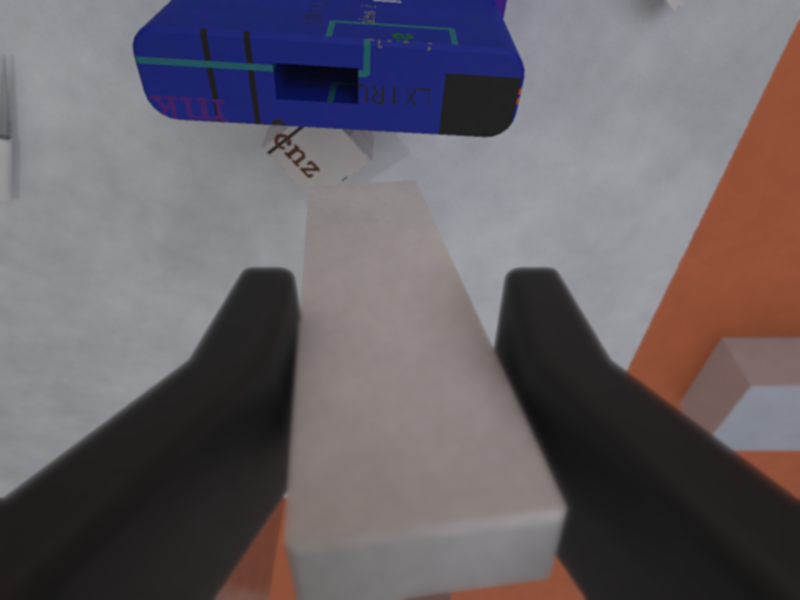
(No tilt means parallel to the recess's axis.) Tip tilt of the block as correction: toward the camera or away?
As correction, the tip should be tilted 14° toward the camera.

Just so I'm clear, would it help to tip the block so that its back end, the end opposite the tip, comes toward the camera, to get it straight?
No

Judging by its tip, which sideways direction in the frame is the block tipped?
Left

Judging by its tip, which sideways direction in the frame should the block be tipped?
Right

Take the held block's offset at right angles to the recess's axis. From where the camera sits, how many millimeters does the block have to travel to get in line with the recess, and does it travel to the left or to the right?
16.5 mm, to the left

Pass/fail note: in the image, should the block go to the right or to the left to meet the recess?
To the left

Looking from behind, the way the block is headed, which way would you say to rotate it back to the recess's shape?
Clockwise.

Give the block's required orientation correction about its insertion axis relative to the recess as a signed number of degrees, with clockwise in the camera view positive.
4°

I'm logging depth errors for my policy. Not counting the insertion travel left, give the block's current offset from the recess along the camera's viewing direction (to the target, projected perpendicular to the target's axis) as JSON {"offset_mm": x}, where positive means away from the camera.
{"offset_mm": 1.8}
